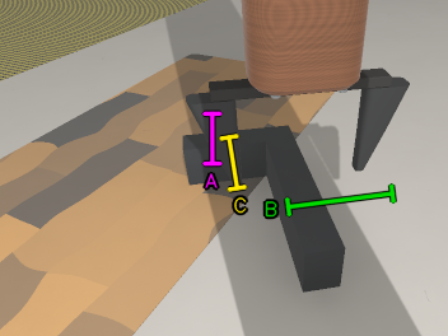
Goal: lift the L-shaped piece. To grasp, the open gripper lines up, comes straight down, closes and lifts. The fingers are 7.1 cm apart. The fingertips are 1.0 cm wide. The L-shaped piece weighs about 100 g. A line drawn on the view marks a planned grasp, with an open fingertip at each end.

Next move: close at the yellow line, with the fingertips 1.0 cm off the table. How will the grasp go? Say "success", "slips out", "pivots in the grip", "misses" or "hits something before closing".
success
